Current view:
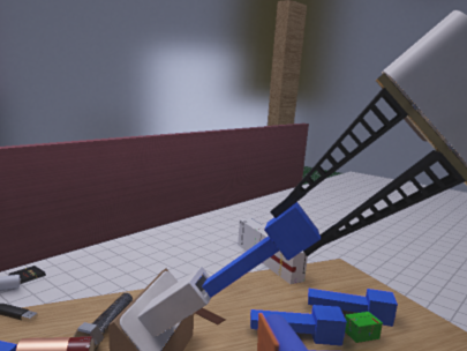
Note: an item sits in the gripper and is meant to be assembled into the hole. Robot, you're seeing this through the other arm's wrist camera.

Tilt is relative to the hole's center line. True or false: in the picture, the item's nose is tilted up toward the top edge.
False
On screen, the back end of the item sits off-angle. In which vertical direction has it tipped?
Up
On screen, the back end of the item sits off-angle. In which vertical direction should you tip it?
Down
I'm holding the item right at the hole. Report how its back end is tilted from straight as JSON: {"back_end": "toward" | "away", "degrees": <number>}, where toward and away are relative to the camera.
{"back_end": "away", "degrees": 8}
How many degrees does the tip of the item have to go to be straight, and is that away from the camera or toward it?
8°, away from the camera
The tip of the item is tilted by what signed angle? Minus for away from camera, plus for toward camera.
+8°
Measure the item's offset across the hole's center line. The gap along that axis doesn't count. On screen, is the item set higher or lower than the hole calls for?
lower
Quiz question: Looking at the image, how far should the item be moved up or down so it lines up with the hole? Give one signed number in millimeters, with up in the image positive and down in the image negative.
+4.4 mm
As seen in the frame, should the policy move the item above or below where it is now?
Above
